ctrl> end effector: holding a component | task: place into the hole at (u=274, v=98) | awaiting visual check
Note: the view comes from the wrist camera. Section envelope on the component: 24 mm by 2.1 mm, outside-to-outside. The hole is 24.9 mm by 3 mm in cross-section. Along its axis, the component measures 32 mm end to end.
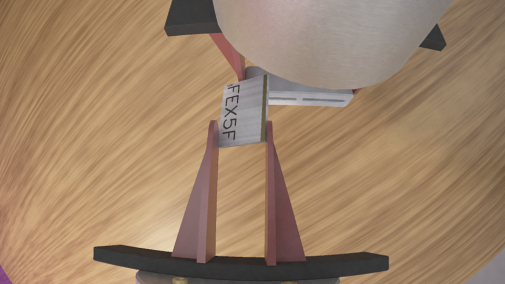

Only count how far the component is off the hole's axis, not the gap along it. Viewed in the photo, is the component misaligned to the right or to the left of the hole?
Left

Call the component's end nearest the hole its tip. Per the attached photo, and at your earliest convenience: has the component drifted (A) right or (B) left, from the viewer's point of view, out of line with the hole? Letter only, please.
B

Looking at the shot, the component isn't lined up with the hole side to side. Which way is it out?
Left

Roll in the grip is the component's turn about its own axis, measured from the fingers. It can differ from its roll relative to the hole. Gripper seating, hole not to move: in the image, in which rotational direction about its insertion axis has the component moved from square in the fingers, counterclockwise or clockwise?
Counterclockwise

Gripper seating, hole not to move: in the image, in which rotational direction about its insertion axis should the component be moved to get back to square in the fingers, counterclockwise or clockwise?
Clockwise

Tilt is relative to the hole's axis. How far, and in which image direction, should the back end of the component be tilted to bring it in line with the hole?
3° to the right

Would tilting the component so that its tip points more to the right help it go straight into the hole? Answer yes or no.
no

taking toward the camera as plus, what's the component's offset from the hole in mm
+21.5 mm

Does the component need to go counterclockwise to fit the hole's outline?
No
